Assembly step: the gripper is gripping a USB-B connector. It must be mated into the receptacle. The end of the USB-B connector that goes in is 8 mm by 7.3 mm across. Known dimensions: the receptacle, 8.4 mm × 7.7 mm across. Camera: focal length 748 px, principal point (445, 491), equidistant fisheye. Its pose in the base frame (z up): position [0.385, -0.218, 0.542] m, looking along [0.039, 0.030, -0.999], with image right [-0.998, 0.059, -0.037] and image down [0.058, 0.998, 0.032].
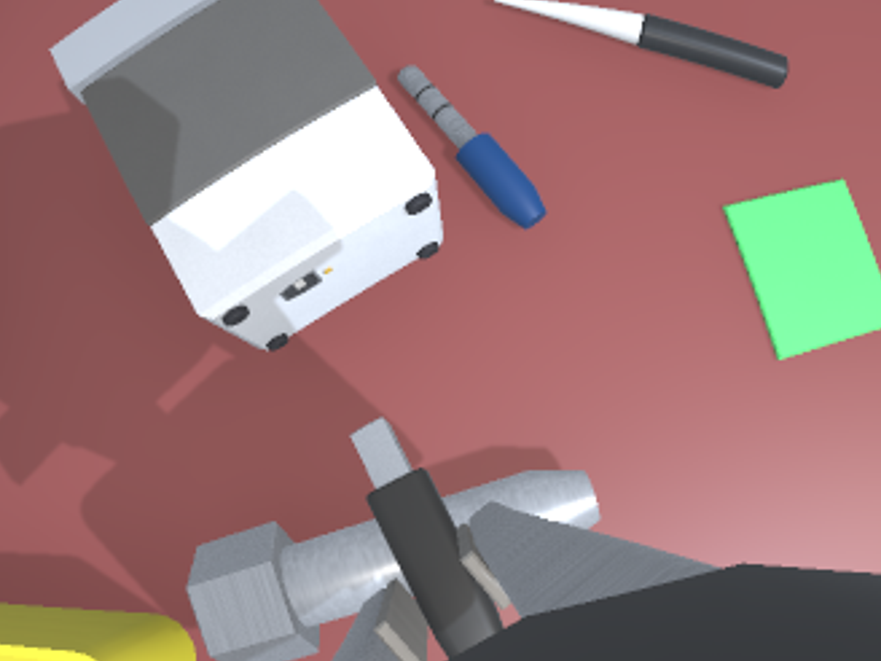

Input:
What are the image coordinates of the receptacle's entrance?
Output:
(300, 286)

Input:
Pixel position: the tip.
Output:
(369, 428)

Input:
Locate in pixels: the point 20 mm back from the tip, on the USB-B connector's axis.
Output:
(414, 519)

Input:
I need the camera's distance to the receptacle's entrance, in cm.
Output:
16.0 cm

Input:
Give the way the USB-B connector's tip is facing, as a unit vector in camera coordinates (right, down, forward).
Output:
[-0.45, -0.89, 0.08]

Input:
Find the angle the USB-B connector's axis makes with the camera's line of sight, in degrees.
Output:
78

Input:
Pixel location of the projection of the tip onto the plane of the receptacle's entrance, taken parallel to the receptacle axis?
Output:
(285, 285)

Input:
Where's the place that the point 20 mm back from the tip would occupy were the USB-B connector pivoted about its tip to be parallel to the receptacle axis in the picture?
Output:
(421, 516)

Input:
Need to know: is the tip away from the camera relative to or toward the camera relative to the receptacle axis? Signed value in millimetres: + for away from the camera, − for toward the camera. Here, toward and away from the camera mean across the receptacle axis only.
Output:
-5

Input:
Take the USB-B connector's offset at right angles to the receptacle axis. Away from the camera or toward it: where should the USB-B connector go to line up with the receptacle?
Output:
Away from it

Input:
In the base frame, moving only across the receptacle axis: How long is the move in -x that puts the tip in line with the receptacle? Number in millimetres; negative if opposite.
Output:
2

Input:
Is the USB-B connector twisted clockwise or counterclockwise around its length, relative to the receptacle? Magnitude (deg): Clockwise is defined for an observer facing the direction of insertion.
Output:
Unclear from this view: somewhere between 25° clockwise and 7° counterclockwise. A closer look or another angle would help.

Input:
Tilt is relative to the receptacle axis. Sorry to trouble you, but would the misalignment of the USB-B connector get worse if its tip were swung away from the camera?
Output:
Yes

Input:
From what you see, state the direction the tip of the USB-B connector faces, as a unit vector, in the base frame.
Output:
[0.40, -0.91, -0.09]

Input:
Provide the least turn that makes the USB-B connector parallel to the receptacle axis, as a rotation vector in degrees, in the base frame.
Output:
[-5, -2, 4]

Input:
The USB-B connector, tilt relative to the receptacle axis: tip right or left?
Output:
right

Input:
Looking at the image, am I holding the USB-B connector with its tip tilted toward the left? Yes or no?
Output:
No
